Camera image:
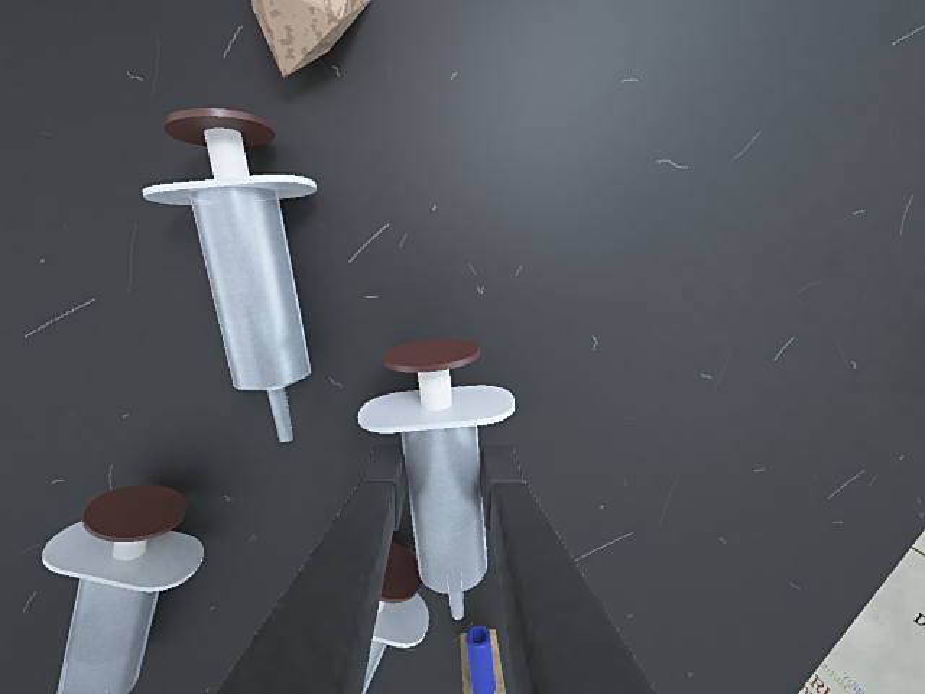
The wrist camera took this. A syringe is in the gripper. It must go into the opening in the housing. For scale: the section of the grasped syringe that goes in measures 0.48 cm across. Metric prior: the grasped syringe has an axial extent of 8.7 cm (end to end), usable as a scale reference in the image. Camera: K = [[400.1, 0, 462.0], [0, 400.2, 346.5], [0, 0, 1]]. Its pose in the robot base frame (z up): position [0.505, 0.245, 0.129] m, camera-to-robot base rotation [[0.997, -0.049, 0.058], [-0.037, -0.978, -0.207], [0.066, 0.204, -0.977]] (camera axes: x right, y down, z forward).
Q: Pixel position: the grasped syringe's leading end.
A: (458, 614)
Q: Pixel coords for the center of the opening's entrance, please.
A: (478, 635)
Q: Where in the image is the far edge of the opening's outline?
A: (477, 628)
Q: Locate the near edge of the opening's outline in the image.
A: (479, 643)
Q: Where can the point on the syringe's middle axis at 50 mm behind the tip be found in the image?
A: (444, 476)
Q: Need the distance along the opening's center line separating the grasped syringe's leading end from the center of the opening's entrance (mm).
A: 11 mm
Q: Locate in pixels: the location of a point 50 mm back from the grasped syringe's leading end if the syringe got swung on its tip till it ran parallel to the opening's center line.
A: (440, 471)
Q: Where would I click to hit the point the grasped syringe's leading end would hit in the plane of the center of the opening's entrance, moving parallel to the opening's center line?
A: (461, 642)
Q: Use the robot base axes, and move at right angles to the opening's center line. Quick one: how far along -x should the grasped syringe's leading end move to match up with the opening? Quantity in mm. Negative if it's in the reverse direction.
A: -6
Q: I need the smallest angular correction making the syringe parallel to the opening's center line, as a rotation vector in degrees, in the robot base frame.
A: [-3, 0, 1]
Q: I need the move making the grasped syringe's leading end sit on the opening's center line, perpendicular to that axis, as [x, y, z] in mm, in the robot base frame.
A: [5.6, 0.4, -1.6]
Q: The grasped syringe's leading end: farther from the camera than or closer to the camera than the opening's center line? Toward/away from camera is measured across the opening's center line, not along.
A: Closer
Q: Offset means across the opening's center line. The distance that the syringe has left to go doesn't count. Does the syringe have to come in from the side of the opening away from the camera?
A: No
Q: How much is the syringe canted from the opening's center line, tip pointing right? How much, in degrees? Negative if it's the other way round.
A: -1
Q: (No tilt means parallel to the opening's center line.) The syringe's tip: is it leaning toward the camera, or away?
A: away
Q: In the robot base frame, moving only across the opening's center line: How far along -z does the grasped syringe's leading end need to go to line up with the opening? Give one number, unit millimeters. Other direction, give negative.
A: 2
